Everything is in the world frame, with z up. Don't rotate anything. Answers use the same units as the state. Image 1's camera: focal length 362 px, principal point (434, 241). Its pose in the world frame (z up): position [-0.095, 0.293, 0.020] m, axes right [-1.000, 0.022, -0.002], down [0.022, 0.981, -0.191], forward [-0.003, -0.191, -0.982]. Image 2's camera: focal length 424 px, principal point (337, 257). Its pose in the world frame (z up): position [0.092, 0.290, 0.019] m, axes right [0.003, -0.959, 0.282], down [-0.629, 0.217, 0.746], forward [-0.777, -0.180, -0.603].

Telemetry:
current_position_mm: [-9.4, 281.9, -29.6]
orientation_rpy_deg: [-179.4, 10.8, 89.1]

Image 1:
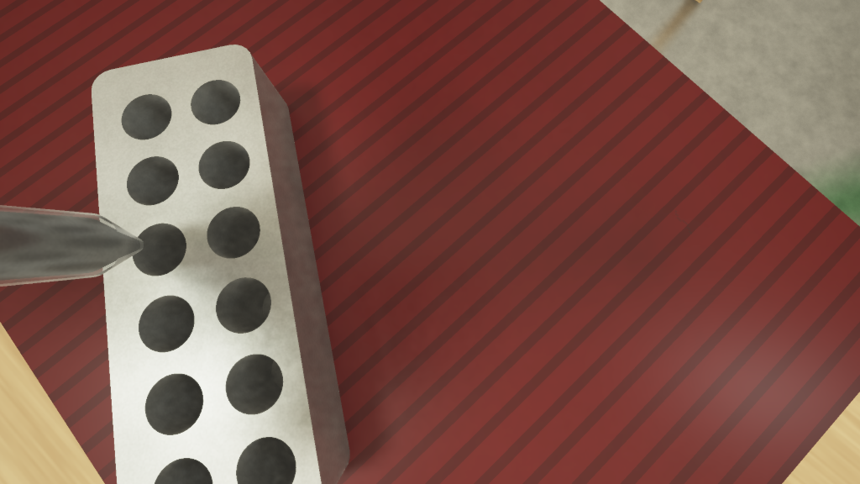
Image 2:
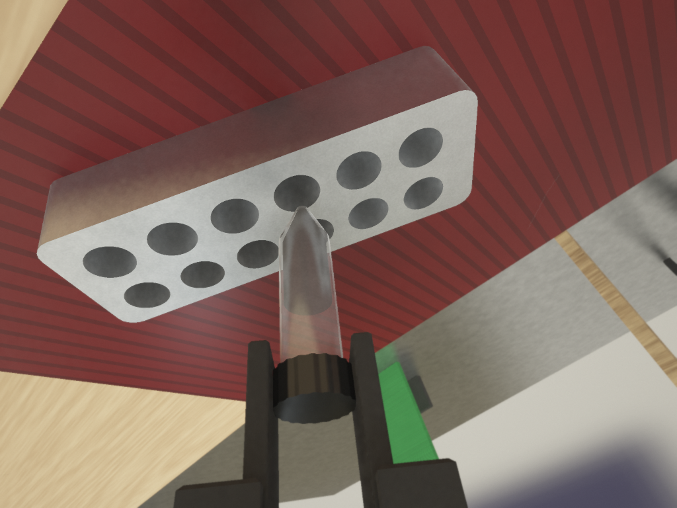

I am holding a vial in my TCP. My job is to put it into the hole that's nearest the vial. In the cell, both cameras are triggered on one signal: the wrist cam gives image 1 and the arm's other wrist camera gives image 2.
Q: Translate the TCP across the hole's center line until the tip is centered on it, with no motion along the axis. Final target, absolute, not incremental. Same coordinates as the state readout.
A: [-9.6, 281.7, -29.6]
